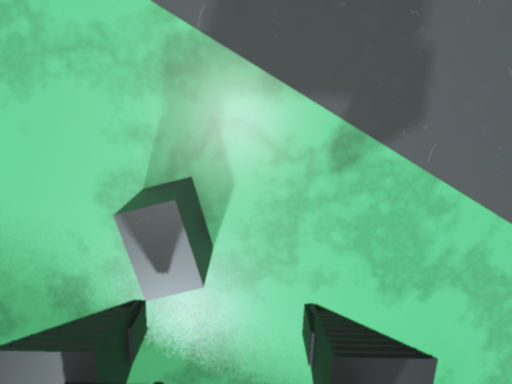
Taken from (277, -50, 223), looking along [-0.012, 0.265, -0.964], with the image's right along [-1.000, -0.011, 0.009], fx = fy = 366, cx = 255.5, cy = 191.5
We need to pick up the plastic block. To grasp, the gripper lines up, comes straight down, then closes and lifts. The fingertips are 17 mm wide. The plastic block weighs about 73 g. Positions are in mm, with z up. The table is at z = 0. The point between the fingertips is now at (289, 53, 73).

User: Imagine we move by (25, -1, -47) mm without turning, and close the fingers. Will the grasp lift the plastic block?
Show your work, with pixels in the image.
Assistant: Open fingertips: (126, 266) and (250, 269)
Their height above the table: 26 mm
Way in: clear.
The fingers overlap it by 25 mm from their tips.
Width at the pads: 35 mm
Once gripped, the pads press on it about 10° from head-on.
Weight: about 73 g
Center of mass: (170, 233), 22 mm horizontally from the middle of where it's gripped
The pads can hold that.
Answer: Yes

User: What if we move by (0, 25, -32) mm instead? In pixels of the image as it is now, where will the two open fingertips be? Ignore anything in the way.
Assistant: (165, 320) and (293, 323)

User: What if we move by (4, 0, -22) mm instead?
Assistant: (151, 291) and (290, 294)

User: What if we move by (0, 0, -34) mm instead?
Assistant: (163, 279) and (294, 282)
